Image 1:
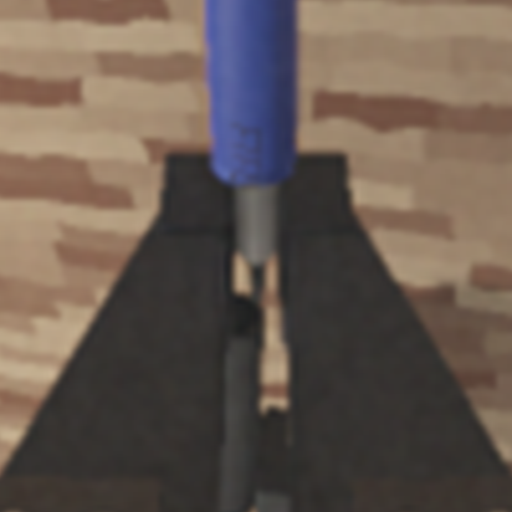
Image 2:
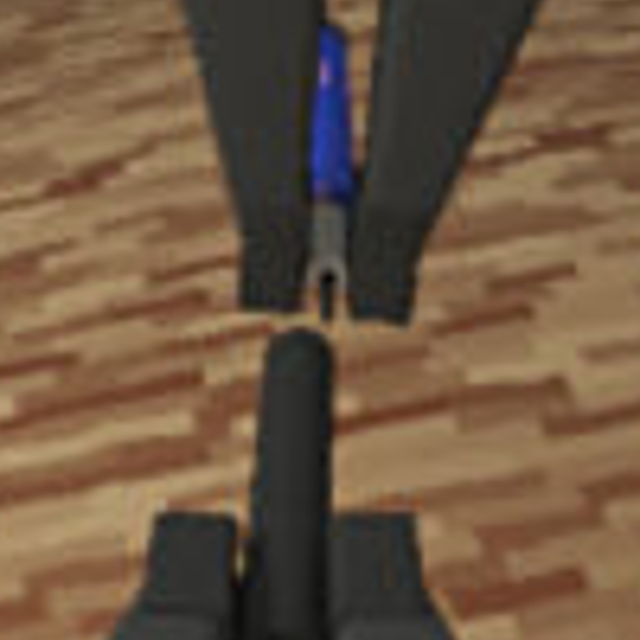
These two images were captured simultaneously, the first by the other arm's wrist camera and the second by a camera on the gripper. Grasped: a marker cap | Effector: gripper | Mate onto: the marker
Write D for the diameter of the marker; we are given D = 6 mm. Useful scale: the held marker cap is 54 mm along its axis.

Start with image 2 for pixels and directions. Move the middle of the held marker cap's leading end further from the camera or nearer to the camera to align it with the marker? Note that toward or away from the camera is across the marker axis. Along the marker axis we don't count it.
nearer

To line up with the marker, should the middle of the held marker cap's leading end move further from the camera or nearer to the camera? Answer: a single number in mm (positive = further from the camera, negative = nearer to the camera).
-1.6

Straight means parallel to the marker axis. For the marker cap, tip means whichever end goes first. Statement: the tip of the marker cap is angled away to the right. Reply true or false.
true

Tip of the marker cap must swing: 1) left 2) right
1
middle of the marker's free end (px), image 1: (257, 297)
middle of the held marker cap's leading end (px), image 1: (234, 314)
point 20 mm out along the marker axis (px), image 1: (259, 380)
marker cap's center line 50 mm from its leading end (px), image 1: (232, 489)
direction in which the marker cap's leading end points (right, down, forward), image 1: [0.02, -0.66, -0.75]
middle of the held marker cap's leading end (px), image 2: (300, 356)
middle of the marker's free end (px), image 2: (327, 318)
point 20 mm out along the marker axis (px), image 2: (330, 410)
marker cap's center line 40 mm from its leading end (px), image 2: (286, 569)
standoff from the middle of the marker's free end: 6.1 mm
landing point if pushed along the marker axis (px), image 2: (300, 329)
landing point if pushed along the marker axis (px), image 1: (233, 286)

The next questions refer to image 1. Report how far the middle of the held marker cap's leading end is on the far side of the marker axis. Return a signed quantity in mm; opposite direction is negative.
2.1

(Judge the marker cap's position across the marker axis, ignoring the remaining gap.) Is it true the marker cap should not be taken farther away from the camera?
Yes
